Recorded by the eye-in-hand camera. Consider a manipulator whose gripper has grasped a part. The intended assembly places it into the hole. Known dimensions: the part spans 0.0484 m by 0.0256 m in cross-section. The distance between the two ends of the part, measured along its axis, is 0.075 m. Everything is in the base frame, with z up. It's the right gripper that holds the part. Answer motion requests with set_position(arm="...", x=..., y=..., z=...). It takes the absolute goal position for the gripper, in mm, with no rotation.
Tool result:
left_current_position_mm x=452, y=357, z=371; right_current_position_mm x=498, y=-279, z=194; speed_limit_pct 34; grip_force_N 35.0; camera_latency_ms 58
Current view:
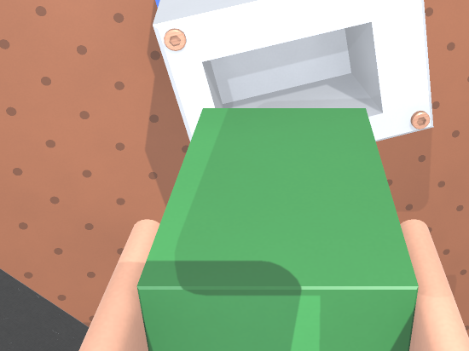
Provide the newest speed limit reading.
34%

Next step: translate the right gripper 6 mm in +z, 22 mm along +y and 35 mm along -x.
set_position(arm="right", x=463, y=-257, z=200)
